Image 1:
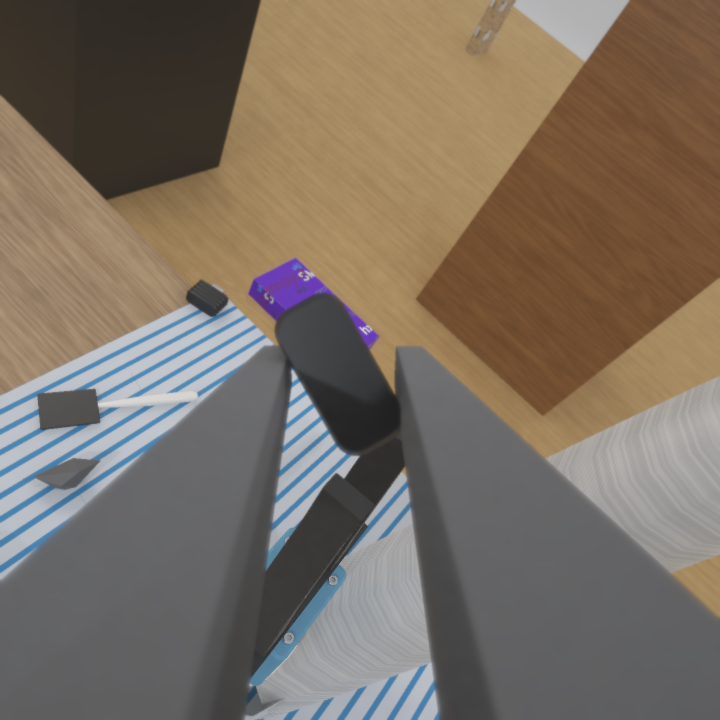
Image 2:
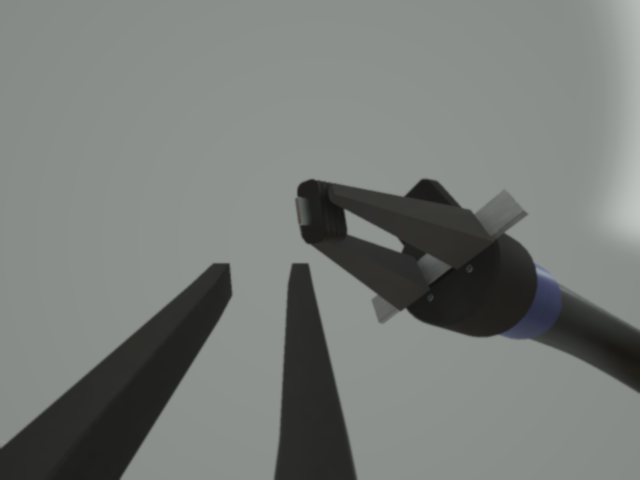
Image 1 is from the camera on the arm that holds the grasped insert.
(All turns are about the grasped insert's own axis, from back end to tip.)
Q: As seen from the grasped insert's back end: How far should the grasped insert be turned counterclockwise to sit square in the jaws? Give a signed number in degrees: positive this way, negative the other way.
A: -30
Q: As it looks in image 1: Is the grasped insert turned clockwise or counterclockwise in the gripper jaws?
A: counterclockwise
